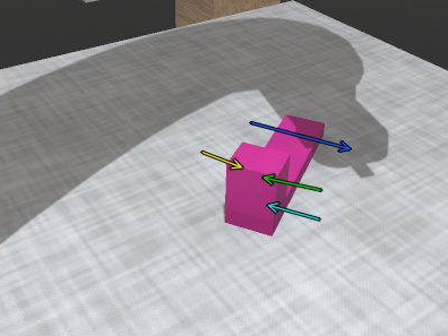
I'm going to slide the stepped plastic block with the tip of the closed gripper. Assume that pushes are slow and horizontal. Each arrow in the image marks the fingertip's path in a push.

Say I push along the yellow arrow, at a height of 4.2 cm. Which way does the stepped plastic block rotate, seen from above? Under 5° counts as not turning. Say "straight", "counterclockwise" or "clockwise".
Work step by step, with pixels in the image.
The push goes from (202, 152) to (241, 167).
In the image, it goes mostly right.
The center of mass is at (272, 172). Projected to the push's height, it's at (274, 141).
The push's line passes below the center of mass.
Pushing right, below the center of mass, turns it counterclockwise.
Answer: counterclockwise
